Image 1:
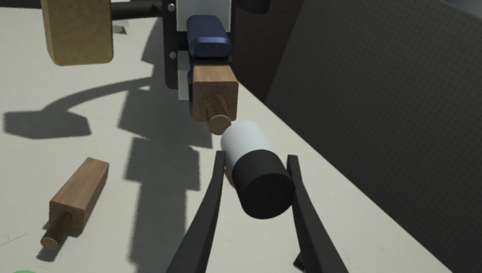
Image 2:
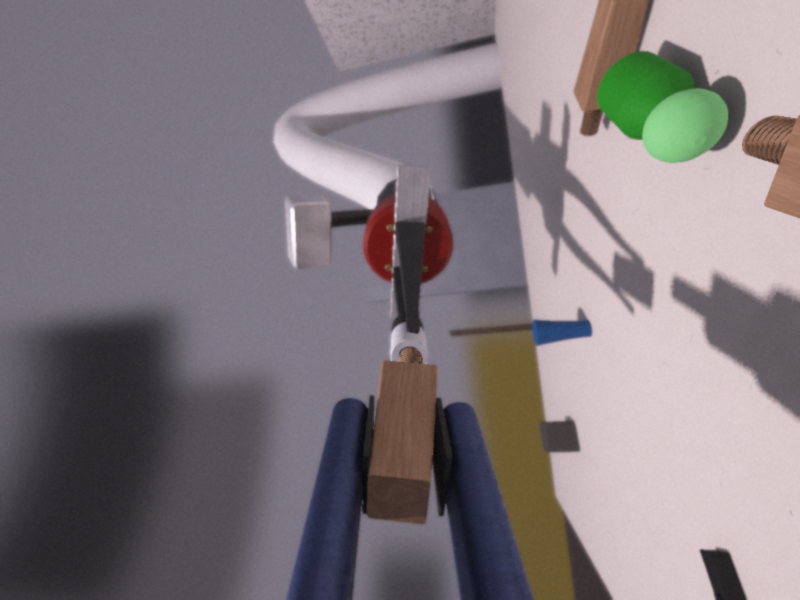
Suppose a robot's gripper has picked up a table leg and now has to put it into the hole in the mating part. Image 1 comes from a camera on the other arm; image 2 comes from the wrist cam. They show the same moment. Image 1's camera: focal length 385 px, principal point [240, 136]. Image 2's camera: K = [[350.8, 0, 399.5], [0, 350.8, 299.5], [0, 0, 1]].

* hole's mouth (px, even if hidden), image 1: [242, 141]
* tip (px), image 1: [219, 125]
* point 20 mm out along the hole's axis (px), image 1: [232, 118]
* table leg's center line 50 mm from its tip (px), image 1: [210, 74]
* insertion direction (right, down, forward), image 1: [0.22, 0.47, -0.85]
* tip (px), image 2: [411, 357]
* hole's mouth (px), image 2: [409, 356]
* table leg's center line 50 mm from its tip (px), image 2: [402, 447]
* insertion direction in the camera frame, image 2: [-0.01, -0.31, 0.95]
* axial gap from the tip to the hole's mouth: 13 mm
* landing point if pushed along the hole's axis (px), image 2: [410, 343]
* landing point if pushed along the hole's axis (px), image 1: [225, 141]
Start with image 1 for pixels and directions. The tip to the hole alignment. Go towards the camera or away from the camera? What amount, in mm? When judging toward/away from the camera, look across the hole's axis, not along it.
away, 3 mm
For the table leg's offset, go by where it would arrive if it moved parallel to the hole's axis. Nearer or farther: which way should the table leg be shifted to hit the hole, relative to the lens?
Farther
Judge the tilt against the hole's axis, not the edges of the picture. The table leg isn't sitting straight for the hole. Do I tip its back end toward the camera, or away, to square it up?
Away
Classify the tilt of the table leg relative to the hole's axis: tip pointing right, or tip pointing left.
left
